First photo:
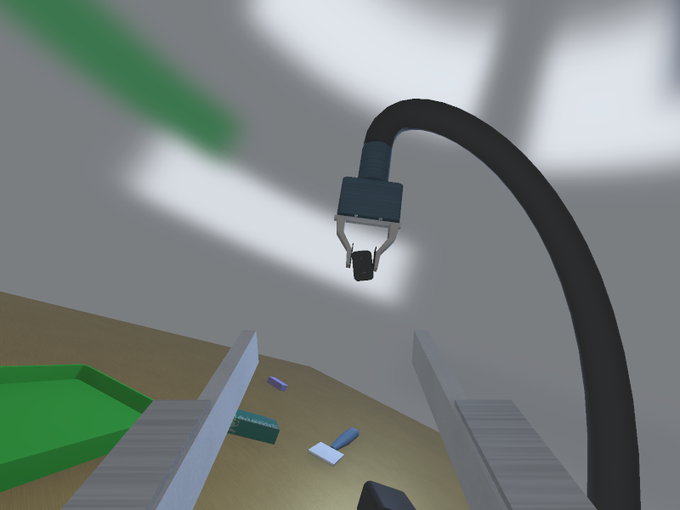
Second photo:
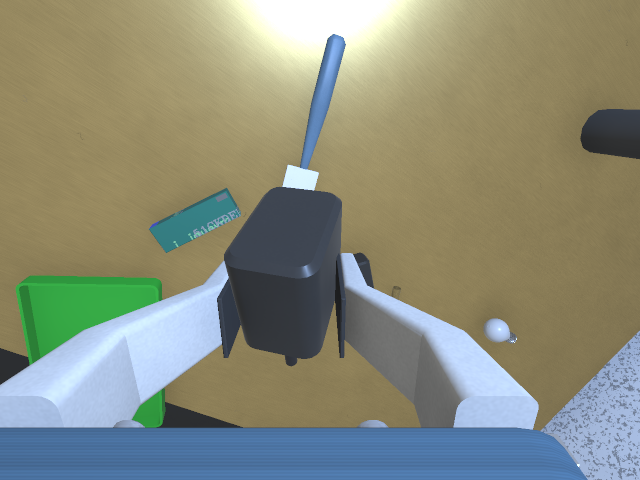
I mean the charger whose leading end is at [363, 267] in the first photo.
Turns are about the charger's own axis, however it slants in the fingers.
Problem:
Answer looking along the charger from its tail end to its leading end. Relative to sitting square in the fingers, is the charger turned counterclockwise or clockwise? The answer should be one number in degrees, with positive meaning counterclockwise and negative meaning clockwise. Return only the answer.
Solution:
-14

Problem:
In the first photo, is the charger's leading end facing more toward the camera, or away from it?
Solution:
toward

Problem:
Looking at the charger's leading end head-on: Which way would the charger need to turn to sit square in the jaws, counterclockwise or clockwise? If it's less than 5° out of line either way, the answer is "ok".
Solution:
clockwise
